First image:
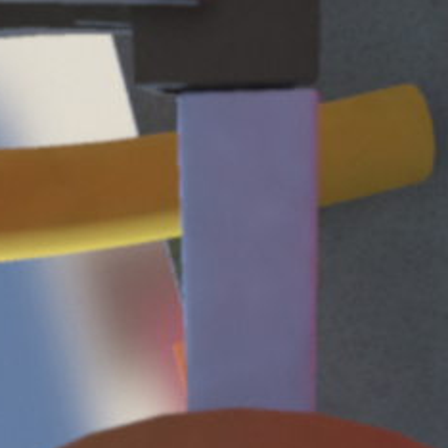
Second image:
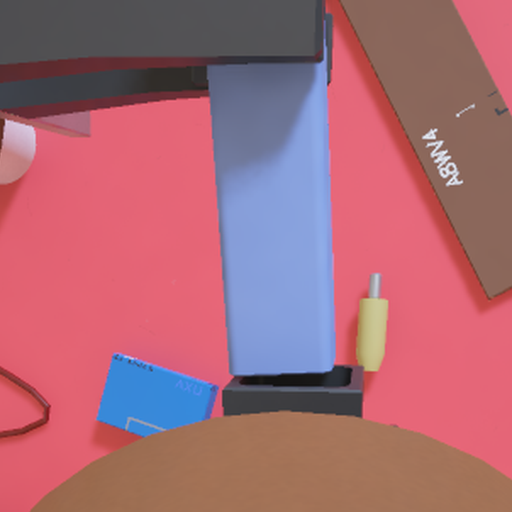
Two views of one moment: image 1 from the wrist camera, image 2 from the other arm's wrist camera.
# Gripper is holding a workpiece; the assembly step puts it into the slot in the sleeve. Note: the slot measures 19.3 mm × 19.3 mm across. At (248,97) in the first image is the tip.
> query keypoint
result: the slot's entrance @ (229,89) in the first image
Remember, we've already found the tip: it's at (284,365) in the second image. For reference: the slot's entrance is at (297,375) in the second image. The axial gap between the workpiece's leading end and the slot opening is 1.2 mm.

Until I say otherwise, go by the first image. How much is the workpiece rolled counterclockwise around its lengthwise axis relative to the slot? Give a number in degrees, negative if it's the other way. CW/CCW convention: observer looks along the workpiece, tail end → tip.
0

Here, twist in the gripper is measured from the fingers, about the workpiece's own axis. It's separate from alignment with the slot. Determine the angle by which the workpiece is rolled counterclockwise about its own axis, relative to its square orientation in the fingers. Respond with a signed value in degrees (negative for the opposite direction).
0

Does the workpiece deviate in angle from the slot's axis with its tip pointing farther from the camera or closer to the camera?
farther

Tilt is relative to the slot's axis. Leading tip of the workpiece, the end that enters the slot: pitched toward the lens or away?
Away

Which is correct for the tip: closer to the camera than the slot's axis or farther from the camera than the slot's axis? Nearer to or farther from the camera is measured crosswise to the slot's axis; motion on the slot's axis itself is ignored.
closer

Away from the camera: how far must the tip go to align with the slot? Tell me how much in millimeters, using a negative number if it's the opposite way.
2.7

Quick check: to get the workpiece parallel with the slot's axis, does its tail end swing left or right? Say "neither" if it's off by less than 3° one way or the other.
neither

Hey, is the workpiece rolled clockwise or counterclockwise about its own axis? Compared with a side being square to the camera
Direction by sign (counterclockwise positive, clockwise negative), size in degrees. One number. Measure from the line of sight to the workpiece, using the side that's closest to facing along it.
1
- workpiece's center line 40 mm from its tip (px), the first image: (250,383)
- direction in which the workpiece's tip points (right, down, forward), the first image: [-0.02, -0.96, -0.27]
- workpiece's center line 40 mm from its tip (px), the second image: (272,133)
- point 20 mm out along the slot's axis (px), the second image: (298,262)
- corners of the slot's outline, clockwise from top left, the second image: (253,365), (352,366), (349,387), (236,385)
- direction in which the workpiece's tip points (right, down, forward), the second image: [0.06, 0.96, 0.28]
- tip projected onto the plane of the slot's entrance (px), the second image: (284,372)
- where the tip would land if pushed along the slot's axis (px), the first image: (248,87)

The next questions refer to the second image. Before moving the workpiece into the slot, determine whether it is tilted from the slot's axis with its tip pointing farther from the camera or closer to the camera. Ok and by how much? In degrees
0°

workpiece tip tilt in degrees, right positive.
3

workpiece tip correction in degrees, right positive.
-3
